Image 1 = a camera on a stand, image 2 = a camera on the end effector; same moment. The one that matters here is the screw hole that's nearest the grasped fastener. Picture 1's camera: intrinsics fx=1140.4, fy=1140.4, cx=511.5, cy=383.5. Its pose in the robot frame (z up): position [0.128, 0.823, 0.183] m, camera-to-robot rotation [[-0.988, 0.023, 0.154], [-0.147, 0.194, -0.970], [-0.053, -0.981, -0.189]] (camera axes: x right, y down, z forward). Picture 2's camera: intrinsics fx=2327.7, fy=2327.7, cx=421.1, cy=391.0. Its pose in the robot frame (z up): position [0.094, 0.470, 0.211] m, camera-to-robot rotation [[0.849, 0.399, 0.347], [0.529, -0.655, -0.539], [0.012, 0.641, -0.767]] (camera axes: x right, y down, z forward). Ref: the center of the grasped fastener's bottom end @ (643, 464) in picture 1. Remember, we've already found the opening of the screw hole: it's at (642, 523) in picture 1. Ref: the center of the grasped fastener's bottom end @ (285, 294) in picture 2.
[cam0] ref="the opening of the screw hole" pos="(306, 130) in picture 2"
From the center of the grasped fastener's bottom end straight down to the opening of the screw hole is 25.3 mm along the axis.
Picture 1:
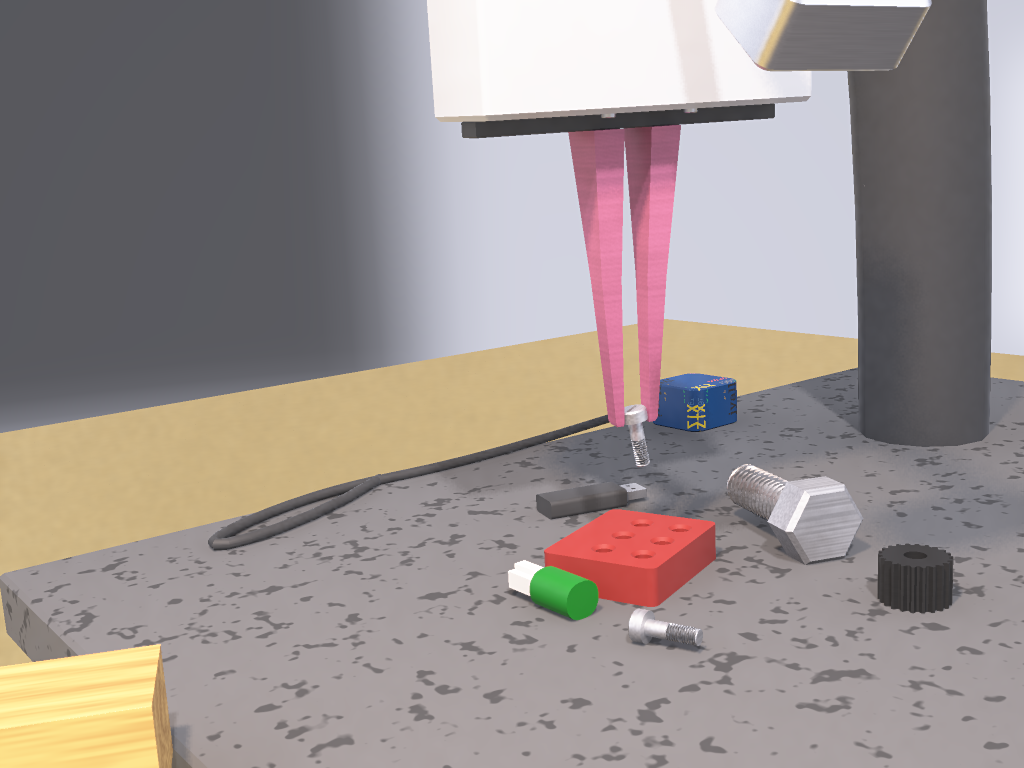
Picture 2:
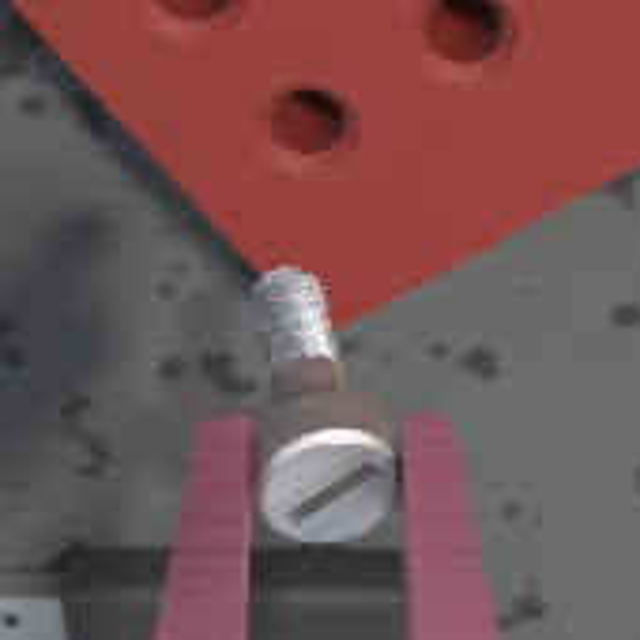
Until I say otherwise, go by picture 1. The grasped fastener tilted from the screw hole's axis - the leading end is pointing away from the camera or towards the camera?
away
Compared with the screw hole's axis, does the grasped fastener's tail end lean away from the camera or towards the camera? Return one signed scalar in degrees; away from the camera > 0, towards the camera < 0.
-4
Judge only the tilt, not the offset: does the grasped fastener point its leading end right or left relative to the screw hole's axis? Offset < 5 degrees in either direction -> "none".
right
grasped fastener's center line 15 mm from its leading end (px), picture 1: (636, 429)
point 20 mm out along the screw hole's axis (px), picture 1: (640, 476)
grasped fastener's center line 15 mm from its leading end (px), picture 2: (313, 412)
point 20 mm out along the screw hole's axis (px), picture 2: (300, 262)
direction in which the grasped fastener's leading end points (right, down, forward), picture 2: [-0.18, -0.64, 0.75]
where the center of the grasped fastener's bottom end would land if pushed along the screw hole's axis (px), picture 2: (295, 124)
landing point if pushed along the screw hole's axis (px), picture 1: (644, 523)
